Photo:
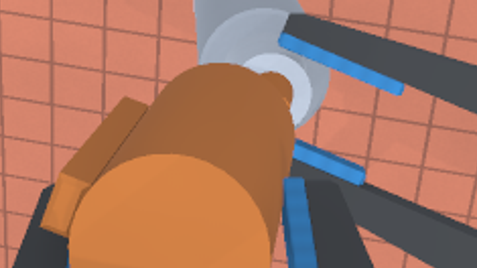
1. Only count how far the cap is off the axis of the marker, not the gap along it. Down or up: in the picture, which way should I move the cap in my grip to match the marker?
down

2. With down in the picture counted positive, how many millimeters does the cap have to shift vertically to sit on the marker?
2 mm

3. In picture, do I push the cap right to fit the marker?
Yes

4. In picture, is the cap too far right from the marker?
No

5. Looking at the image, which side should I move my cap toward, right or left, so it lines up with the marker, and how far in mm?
Right, 7 mm

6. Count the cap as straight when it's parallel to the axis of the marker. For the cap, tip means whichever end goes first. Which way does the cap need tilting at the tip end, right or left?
Left

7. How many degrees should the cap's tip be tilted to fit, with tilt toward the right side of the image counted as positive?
-7°

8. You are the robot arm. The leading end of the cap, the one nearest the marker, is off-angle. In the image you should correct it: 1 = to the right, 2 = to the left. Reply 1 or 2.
2
